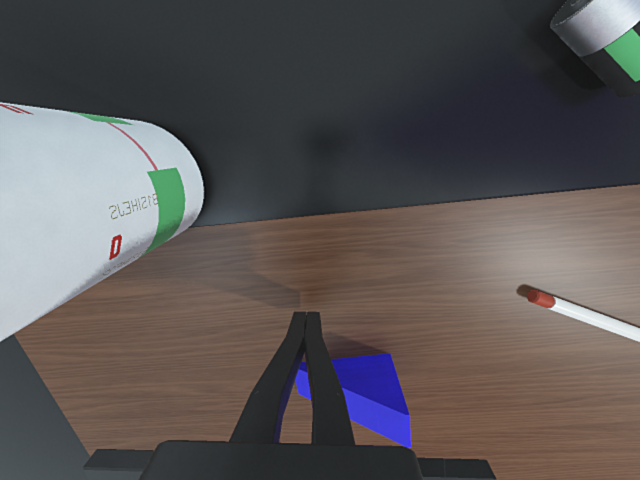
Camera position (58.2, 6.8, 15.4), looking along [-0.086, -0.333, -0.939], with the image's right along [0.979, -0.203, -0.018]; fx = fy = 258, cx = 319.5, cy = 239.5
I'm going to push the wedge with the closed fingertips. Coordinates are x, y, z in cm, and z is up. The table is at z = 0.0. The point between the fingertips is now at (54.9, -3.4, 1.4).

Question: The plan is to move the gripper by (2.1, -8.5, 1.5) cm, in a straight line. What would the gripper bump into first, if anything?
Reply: The wedge

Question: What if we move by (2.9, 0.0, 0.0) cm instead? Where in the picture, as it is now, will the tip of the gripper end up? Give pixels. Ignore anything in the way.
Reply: (350, 313)

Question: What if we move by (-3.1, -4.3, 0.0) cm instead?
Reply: (278, 376)

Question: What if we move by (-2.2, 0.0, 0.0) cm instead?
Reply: (274, 325)

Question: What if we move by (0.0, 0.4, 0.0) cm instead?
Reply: (305, 315)

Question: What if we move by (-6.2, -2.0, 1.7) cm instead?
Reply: (217, 377)

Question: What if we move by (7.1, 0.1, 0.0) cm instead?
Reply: (417, 300)
